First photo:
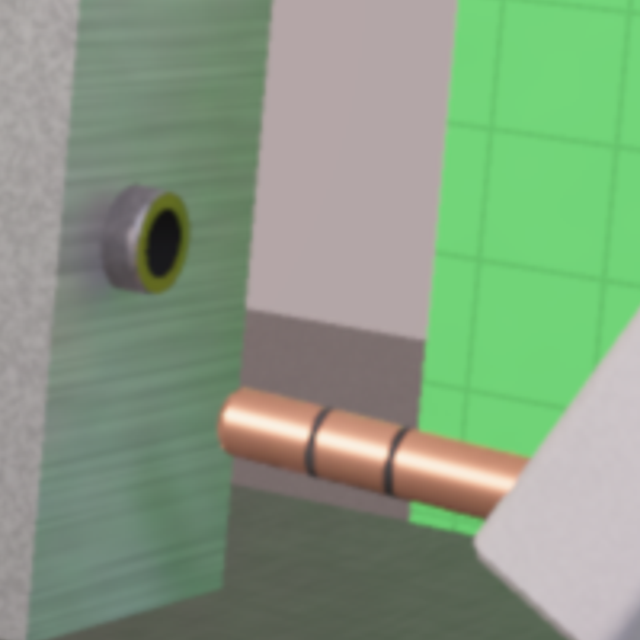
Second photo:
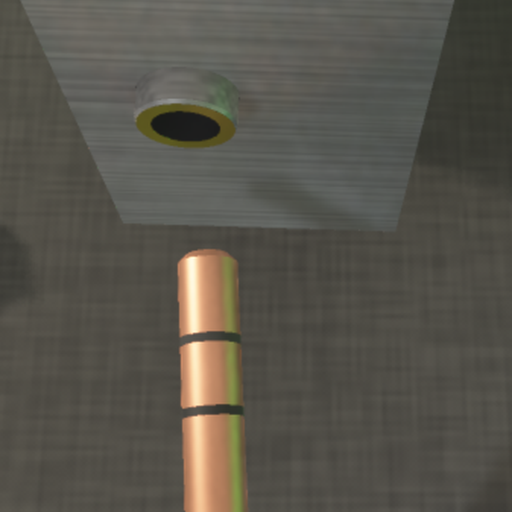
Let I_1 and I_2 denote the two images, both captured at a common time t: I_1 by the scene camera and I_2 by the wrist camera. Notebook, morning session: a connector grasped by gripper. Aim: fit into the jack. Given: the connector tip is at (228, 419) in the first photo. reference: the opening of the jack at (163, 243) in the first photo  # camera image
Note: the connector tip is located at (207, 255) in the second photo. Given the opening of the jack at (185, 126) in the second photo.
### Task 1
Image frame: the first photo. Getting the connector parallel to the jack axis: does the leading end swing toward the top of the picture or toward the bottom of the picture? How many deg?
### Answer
down, 2°
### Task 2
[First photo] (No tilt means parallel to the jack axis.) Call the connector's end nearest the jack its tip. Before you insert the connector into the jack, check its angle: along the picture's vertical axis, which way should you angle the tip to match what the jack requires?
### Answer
Down
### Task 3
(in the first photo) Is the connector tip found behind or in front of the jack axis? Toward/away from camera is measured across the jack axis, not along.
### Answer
behind
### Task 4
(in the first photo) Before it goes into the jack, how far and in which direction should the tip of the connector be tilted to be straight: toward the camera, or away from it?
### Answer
6° away from the camera
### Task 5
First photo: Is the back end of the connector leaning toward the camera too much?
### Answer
No
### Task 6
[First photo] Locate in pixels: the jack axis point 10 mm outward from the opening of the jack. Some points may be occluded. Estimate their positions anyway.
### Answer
(258, 259)
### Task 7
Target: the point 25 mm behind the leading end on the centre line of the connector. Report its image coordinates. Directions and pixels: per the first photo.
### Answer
(487, 484)
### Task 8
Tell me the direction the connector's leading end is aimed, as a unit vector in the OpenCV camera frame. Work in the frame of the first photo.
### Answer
[-0.83, -0.16, 0.53]
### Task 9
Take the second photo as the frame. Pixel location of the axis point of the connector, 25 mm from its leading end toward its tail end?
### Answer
(215, 492)
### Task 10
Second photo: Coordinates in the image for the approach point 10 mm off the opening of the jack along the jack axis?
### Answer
(178, 225)
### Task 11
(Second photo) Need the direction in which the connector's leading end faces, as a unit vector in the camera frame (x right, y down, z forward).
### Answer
[-0.06, -0.97, 0.23]
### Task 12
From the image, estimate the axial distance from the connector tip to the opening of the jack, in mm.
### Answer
7.7 mm
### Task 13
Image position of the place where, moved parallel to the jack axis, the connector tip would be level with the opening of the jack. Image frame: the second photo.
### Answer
(211, 188)
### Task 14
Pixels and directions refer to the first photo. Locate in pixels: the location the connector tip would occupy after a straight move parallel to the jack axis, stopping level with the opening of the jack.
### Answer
(156, 404)
